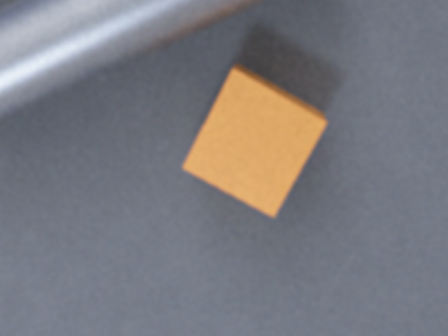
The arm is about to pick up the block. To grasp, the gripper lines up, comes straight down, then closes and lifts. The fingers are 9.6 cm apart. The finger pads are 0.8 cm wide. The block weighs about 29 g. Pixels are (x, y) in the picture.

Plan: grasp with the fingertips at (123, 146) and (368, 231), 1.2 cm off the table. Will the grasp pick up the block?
Yes.
